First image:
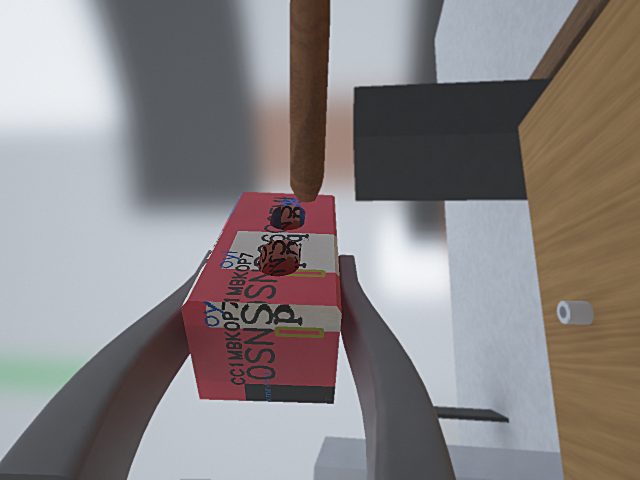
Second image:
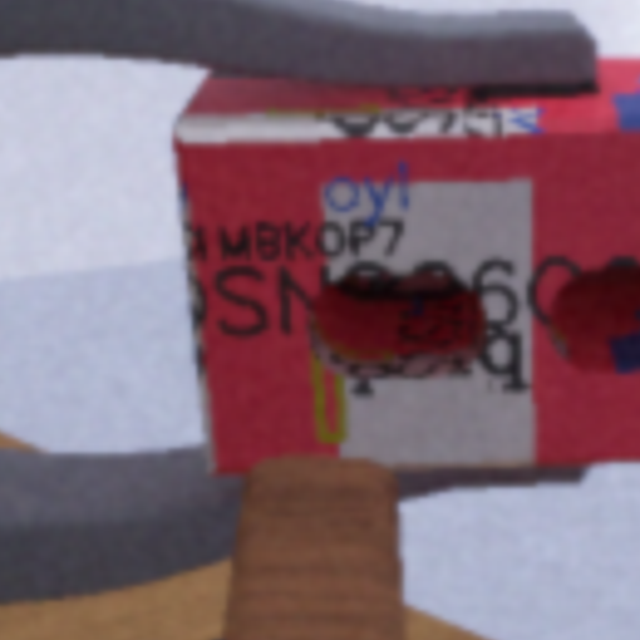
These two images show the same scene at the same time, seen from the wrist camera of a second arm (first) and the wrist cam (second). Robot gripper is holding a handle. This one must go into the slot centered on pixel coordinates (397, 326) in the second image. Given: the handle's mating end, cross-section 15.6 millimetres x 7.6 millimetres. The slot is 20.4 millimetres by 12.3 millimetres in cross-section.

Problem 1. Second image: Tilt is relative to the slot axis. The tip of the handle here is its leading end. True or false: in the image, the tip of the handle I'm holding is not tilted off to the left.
False
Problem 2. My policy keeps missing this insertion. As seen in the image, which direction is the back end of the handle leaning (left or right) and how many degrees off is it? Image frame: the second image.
Right, 3 degrees
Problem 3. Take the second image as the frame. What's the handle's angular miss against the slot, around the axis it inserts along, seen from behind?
4 degrees clockwise
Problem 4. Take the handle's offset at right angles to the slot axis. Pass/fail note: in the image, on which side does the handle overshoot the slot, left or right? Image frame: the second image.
Left
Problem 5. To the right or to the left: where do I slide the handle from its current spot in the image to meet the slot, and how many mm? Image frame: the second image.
To the right, 6 mm
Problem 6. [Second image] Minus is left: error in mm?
-6 mm
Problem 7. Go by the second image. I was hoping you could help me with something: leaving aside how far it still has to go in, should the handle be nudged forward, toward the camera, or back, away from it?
forward
